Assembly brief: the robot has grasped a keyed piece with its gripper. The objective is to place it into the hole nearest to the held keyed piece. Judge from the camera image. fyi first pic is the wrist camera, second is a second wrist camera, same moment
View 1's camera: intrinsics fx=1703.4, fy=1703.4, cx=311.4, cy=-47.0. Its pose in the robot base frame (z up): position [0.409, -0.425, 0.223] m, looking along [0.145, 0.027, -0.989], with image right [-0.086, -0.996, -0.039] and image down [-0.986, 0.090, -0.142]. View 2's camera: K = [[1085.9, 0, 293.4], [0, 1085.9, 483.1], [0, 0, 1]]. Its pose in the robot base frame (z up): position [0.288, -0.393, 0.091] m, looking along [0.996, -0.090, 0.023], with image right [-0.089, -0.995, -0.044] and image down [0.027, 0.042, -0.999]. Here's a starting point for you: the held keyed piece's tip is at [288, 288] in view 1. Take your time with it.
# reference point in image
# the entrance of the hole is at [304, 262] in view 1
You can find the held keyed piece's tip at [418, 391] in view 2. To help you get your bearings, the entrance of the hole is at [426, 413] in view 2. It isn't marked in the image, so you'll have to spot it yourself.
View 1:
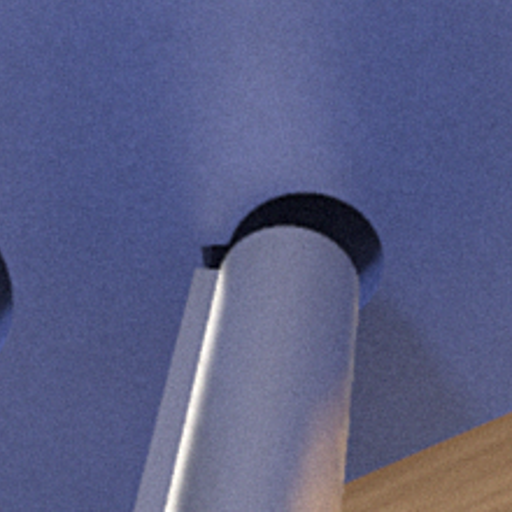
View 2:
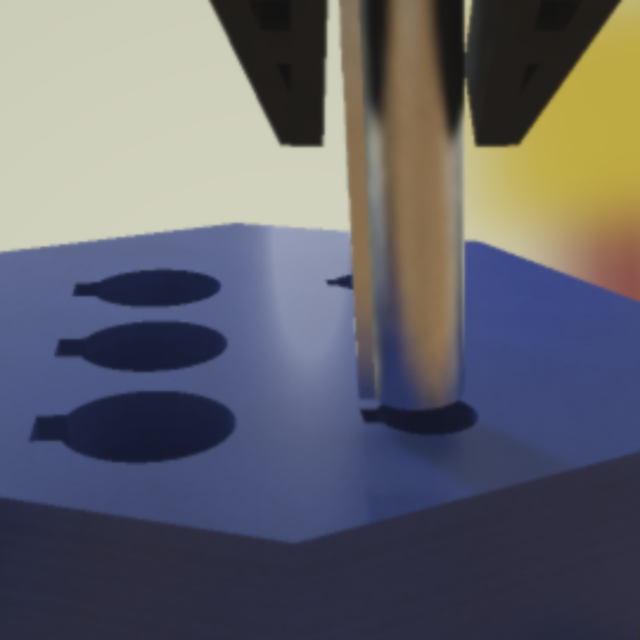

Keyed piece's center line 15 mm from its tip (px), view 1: [267, 422]
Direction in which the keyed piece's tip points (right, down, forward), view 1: [0.07, -0.36, 0.93]
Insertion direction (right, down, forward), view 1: [0.00, -0.35, 0.94]
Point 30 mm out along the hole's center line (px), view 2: [444, 130]
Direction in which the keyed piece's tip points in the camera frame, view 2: [0.07, 0.88, 0.47]
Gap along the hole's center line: 3 mm
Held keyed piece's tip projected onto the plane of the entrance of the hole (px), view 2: [416, 415]
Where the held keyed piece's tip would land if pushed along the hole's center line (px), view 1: [289, 267]

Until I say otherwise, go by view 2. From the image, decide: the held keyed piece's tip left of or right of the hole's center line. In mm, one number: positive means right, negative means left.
-1

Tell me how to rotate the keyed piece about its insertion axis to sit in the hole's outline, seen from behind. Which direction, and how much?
Counterclockwise, 5.3 degrees

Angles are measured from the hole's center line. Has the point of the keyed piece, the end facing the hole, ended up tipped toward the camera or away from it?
Away from it

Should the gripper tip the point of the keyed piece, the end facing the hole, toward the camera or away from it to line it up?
Toward the camera

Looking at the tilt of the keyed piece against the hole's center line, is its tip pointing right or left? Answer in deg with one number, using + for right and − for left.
4.1

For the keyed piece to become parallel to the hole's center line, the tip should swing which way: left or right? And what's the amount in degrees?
4.1° left
